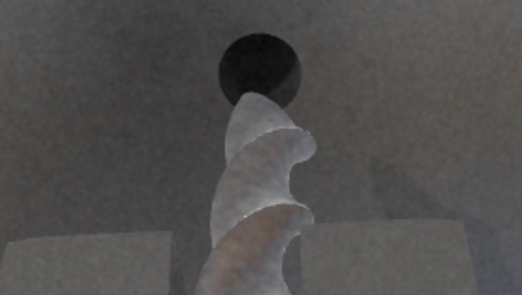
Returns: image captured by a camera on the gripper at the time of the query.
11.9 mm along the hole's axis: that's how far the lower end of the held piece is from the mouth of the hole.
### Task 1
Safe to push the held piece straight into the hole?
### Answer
No. Swing the held piece's back end 6 deg to the right, pivoting on its leading end. Then guide it straight in.

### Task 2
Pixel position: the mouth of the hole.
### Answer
(260, 74)

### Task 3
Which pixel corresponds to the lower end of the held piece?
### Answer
(272, 127)

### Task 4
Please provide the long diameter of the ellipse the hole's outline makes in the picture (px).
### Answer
84

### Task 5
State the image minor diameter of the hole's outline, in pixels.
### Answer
81

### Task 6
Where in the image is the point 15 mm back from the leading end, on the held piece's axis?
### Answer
(263, 210)

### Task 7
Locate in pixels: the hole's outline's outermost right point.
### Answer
(301, 72)

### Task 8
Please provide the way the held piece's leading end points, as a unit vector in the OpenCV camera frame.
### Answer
[-0.06, -0.41, 0.91]

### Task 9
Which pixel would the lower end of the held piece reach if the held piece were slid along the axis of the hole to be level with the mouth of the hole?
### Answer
(260, 74)

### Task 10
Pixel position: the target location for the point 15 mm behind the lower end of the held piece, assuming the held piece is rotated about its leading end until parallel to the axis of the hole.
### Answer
(293, 212)

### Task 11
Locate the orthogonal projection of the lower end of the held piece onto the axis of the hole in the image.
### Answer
(272, 127)

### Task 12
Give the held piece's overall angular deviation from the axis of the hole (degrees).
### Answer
6
